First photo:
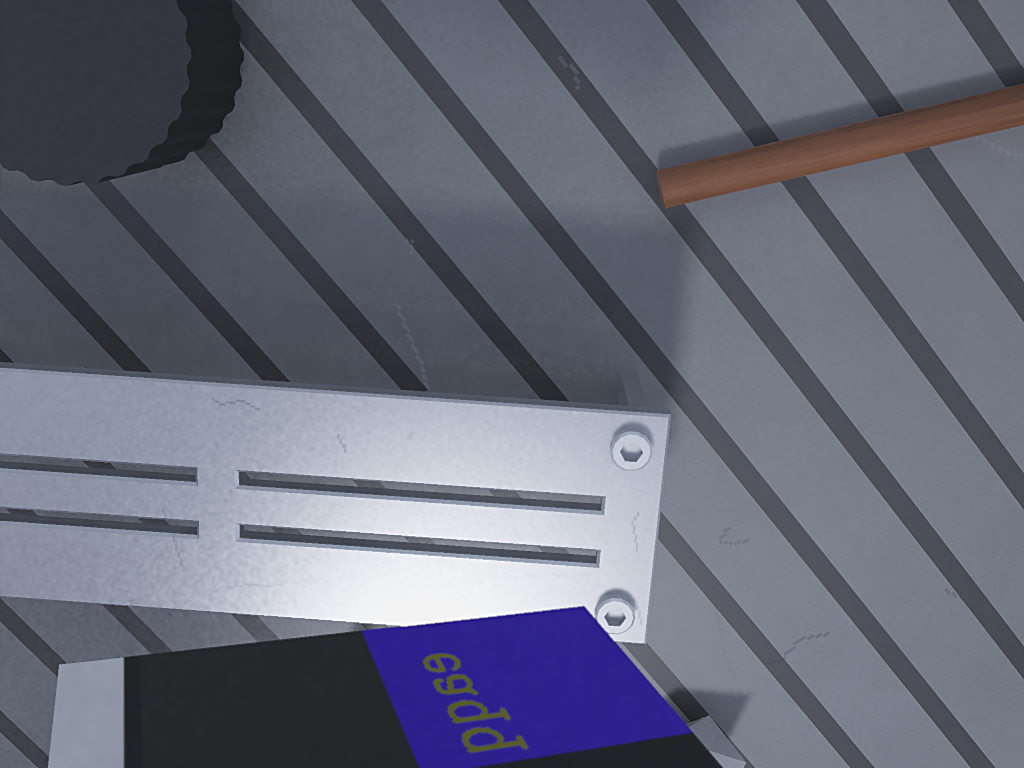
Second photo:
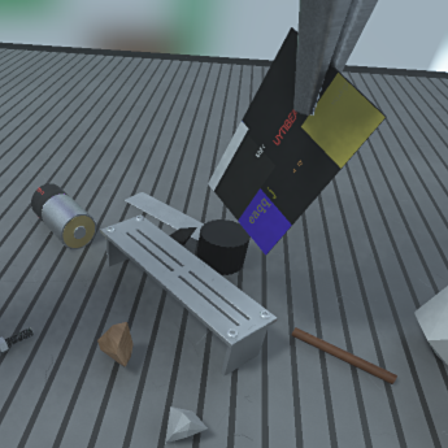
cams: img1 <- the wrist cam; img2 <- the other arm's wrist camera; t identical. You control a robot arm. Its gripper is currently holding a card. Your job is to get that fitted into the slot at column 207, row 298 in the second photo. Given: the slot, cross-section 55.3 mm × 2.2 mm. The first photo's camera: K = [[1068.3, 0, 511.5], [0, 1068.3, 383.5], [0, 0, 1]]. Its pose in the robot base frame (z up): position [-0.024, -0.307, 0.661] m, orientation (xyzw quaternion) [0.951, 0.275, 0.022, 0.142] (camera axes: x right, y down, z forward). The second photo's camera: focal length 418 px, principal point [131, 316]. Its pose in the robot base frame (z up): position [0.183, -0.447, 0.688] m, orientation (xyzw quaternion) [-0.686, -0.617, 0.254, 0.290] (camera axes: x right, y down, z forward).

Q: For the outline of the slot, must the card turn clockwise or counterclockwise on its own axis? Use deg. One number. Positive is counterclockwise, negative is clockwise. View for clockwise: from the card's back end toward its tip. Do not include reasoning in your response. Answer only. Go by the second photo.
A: 0
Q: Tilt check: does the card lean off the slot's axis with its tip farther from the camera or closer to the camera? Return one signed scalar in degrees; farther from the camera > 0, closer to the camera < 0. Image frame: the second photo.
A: 13
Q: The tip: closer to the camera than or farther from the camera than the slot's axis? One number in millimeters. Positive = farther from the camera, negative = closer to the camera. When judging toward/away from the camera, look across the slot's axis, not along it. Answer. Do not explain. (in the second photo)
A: 11.9
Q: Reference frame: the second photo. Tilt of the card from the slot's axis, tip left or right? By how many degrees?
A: 17° left
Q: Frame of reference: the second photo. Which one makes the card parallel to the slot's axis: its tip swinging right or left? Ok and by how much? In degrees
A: 17° right
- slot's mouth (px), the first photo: [417, 545]
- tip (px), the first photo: [342, 635]
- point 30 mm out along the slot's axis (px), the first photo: [388, 646]
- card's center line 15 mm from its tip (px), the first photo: [373, 715]
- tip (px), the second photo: [236, 218]
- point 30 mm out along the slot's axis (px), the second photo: [214, 260]
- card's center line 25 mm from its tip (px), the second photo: [258, 185]
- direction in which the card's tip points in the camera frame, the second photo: [-0.23, 0.46, 0.86]
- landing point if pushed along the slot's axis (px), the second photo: [221, 288]
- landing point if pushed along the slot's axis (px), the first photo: [408, 459]
